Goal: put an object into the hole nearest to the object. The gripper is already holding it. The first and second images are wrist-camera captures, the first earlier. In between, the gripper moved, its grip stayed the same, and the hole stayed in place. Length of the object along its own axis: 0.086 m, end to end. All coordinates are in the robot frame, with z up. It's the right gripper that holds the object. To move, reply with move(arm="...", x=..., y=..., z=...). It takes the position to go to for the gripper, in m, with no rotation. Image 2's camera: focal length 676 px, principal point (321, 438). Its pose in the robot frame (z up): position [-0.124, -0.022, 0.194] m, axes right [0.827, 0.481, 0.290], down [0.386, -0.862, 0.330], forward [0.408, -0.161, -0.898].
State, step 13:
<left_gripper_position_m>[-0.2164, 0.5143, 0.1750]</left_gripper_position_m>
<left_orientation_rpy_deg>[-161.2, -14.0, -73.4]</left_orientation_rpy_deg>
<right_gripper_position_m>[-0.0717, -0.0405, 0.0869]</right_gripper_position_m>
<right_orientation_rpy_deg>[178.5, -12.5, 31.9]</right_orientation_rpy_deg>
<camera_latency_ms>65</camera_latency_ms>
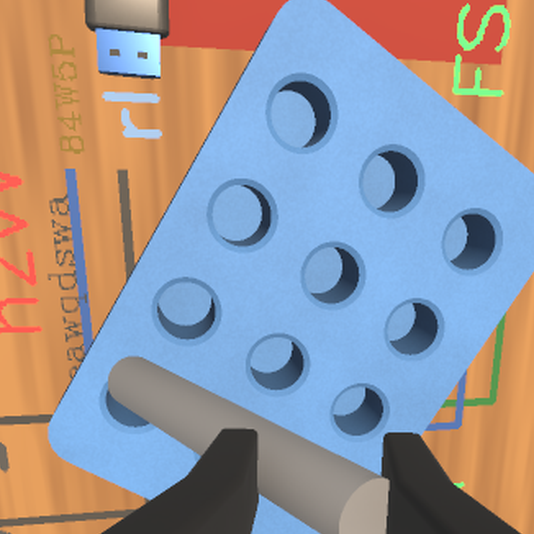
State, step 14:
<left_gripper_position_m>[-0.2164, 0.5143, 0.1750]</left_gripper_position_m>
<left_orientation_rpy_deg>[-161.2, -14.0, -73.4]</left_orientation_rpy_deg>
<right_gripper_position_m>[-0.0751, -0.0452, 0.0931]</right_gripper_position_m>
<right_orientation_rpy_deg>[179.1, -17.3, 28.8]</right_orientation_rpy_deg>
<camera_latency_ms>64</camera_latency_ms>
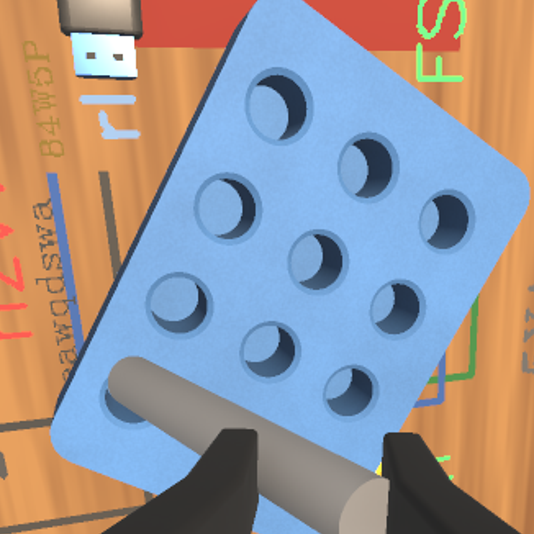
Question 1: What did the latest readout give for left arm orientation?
[-161.2, -14.0, -73.4]
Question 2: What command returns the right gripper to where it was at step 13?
move(arm="right", x=-0.0717, y=-0.0405, z=0.0869)
